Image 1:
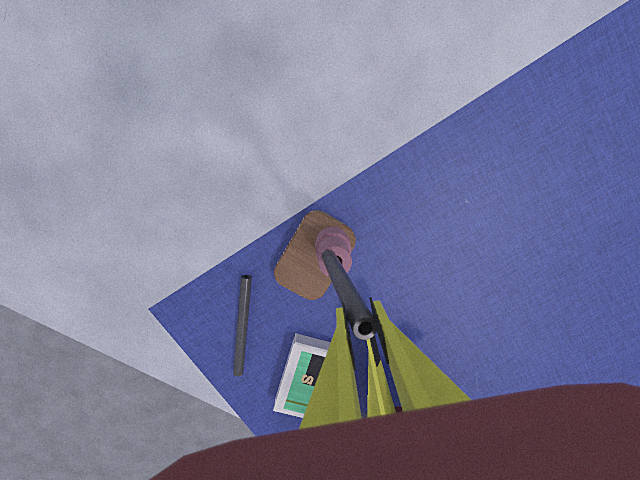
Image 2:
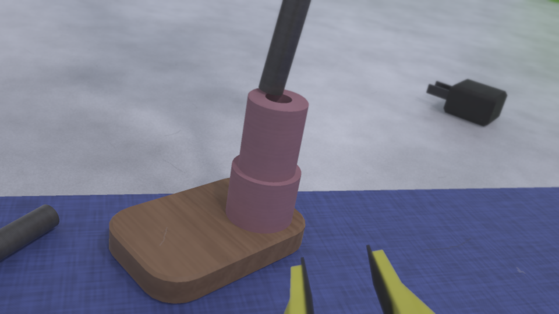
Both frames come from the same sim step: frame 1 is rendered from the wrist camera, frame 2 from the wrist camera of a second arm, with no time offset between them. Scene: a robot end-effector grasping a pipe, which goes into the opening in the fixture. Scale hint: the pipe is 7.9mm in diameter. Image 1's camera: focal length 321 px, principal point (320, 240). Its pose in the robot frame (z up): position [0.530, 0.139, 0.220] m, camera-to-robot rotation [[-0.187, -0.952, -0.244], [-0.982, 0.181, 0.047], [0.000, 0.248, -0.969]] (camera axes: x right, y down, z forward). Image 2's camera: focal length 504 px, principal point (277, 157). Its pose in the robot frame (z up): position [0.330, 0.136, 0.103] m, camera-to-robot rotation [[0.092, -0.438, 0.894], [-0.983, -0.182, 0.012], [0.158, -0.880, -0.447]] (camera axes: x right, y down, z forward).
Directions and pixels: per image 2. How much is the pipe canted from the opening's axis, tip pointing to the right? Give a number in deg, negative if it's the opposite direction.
-7

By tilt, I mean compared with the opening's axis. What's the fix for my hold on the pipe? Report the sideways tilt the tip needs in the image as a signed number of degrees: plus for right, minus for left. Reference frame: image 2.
7°

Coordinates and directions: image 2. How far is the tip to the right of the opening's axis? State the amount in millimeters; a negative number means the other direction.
-2.8

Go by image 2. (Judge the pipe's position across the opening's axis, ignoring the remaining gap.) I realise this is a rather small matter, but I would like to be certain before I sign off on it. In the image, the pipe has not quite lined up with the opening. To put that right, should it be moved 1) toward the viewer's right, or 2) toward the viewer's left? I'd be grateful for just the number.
1

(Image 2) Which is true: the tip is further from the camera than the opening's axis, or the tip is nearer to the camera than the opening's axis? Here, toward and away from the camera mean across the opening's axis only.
Further

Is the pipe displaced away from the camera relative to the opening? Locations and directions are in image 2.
Yes
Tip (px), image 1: (328, 256)
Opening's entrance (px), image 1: (335, 262)
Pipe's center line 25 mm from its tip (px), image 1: (335, 271)
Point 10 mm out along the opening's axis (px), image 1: (336, 268)
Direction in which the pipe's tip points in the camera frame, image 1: [-0.11, -0.22, 0.97]
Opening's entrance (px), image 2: (278, 98)
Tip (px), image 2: (270, 89)
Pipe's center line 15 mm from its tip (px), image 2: (284, 43)
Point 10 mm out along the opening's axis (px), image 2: (284, 65)
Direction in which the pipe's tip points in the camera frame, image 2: [-0.27, 0.86, 0.44]
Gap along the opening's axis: 0.6 mm
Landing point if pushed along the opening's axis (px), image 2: (270, 91)
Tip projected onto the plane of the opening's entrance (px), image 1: (328, 256)

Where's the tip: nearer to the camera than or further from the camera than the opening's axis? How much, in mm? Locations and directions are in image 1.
4.0 mm nearer

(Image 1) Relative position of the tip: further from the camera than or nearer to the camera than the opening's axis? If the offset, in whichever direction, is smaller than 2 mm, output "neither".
Nearer
